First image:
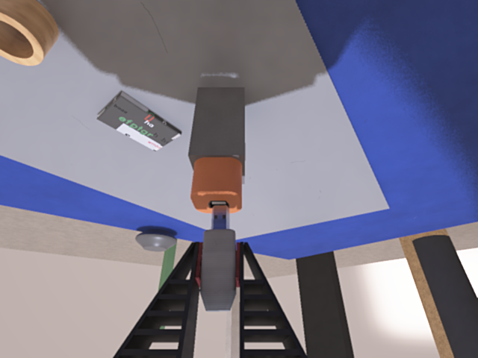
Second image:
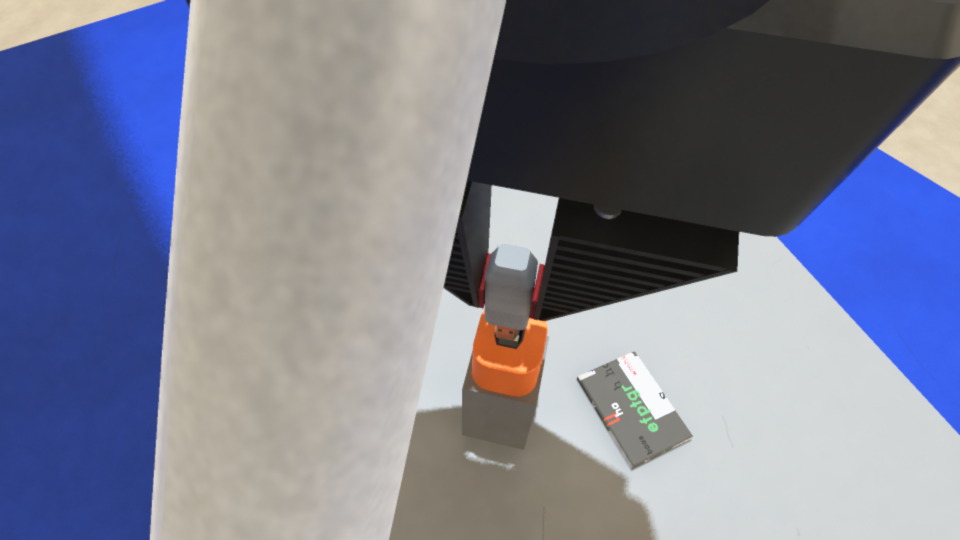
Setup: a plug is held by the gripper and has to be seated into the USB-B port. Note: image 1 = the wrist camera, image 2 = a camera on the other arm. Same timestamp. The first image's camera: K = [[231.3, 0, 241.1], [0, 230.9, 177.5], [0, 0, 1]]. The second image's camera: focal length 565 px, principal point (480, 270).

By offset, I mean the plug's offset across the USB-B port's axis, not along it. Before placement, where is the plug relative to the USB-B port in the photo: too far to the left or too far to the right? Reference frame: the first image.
It's too far to the right.
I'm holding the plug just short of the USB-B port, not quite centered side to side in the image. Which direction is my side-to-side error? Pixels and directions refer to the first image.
Rightward.
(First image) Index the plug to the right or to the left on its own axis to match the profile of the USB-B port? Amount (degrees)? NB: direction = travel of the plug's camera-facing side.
0°
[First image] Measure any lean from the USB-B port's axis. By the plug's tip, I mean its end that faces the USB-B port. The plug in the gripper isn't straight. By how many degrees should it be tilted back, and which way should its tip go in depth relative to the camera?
2°, tip toward the camera
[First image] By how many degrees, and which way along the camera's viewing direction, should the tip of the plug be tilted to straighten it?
2° toward the camera
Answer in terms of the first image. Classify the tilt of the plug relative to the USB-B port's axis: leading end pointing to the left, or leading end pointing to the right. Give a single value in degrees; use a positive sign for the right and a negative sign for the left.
-1
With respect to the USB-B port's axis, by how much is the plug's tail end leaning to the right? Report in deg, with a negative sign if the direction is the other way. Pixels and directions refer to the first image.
1
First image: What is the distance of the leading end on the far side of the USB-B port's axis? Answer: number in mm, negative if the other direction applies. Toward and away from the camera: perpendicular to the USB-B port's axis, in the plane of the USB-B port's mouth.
1
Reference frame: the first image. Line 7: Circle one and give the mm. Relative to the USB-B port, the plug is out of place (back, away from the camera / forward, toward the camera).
Back, away from the camera, 1 mm
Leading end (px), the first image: (220, 208)
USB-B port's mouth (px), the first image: (218, 204)
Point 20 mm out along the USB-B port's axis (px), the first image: (216, 248)
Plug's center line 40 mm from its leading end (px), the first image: (218, 306)
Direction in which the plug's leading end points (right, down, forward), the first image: [-0.02, -0.84, 0.54]
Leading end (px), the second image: (507, 329)
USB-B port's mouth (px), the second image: (509, 335)
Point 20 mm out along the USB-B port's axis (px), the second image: (513, 302)
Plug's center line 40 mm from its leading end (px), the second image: (512, 259)
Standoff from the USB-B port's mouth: 2 mm
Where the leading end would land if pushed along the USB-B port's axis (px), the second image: (506, 332)
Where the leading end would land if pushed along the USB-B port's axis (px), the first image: (221, 205)
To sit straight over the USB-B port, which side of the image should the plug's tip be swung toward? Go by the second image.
Left
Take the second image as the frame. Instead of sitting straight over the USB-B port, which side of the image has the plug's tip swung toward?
Right
